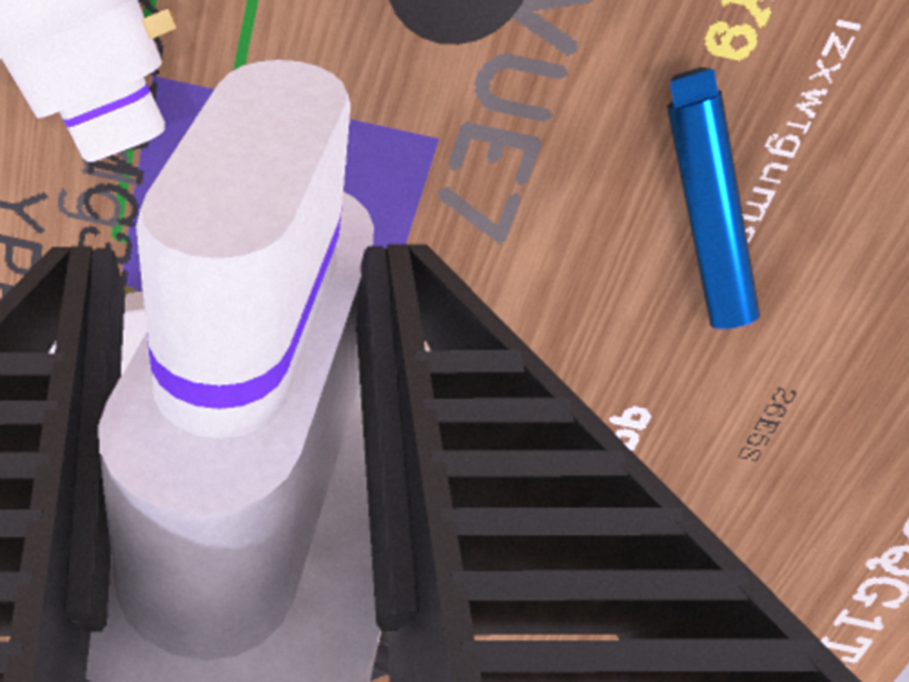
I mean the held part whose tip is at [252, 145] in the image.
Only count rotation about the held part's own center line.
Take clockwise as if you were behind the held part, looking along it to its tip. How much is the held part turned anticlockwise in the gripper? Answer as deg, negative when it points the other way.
19
